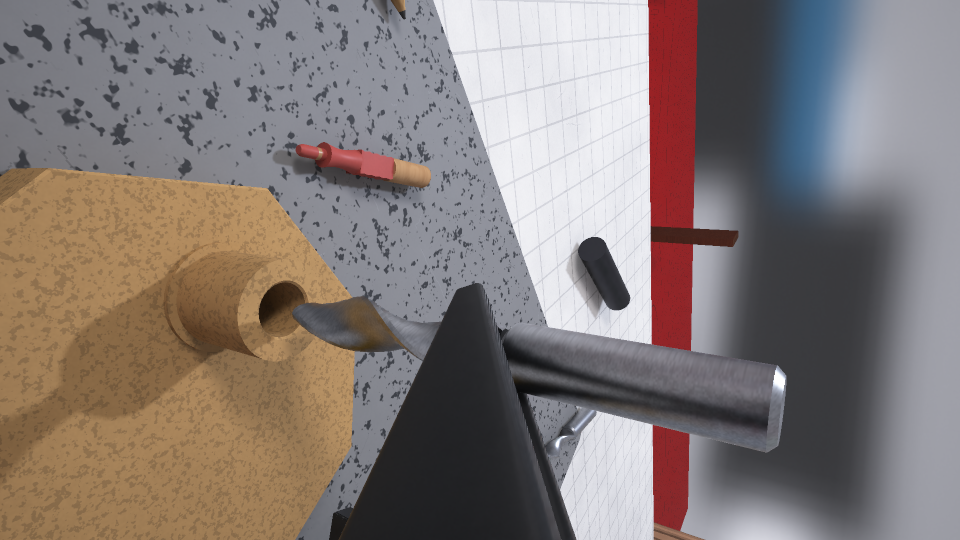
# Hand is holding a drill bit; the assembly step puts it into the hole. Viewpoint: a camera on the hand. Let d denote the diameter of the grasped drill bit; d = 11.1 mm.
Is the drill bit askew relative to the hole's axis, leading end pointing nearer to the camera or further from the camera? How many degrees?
0°
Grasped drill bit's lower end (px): (313, 314)
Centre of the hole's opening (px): (284, 310)
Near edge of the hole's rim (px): (261, 305)
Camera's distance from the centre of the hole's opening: 12.8 cm
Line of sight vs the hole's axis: 39°
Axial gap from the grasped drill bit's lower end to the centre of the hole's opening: 8.8 mm
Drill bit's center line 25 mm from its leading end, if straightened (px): (402, 332)
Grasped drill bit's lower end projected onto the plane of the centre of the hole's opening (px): (286, 308)
